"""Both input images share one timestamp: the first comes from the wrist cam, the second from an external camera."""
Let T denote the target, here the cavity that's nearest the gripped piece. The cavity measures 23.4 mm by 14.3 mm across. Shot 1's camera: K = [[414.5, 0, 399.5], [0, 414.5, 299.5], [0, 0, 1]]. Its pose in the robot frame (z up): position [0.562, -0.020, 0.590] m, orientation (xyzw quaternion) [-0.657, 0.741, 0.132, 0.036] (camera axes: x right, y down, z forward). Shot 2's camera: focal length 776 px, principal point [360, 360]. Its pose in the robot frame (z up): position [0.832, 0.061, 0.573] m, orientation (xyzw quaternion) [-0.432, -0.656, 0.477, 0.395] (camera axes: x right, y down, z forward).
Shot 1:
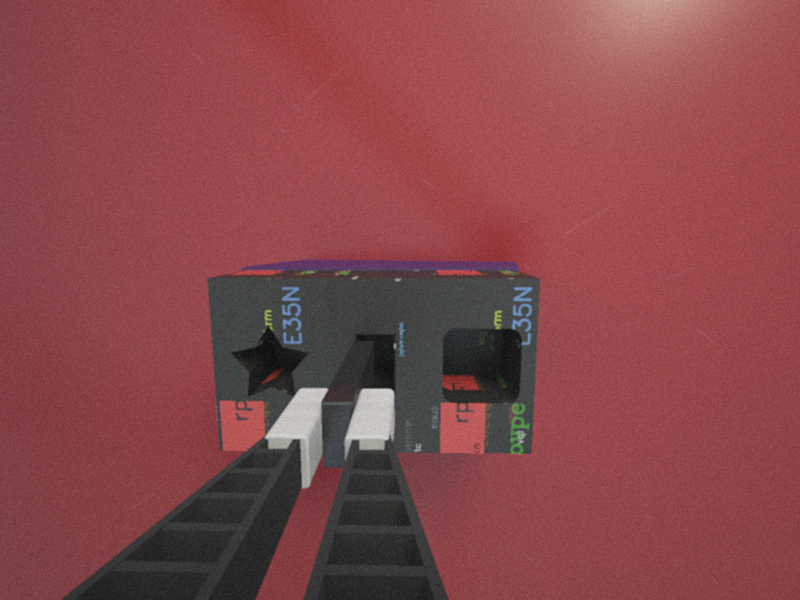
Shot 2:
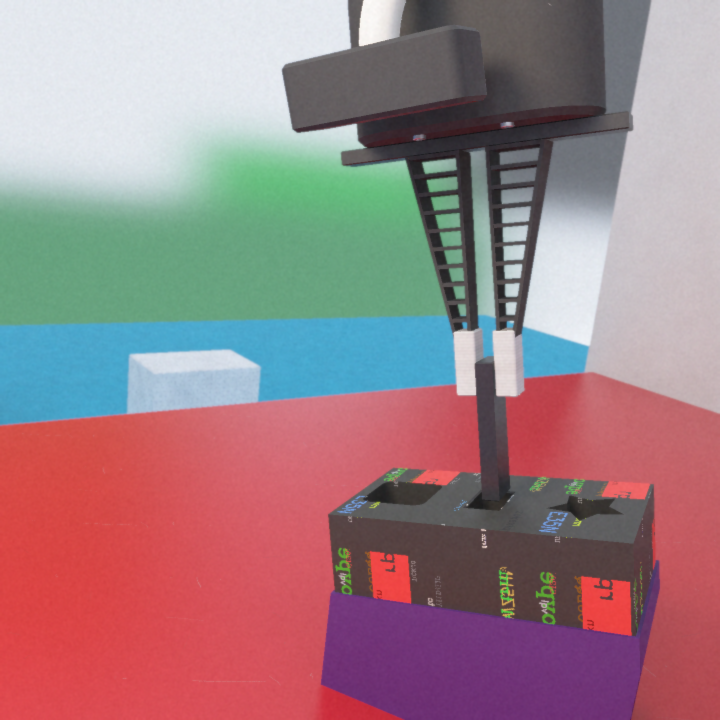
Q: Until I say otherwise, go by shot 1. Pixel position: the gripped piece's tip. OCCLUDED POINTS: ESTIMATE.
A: [364, 362]
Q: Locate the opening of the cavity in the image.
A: [375, 365]
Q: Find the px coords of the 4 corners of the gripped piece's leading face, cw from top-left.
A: [355, 341], [372, 341], [373, 382], [356, 382]
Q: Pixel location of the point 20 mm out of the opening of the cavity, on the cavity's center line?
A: [370, 384]
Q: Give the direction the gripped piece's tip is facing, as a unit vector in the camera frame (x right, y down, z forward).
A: [0.02, -0.15, 0.99]
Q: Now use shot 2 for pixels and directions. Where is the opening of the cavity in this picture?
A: [489, 499]
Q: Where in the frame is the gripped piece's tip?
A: [496, 494]
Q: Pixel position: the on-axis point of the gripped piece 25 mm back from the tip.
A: [493, 436]
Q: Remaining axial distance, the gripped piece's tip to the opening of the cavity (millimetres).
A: 3.1 mm
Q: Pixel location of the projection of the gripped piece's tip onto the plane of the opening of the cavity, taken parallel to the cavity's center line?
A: [496, 502]
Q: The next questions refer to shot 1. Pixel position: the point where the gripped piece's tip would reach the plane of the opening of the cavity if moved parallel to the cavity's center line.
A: [365, 359]
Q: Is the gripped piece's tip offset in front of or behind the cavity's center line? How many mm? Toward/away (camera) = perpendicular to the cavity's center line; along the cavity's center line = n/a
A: 1.1 mm in front
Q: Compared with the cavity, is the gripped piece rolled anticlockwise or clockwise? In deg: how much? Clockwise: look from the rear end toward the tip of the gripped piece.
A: 0°
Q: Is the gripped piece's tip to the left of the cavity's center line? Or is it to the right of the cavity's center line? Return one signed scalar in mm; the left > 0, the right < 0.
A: +4.3
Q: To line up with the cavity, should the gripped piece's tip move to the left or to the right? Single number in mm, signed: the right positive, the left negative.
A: +4.3
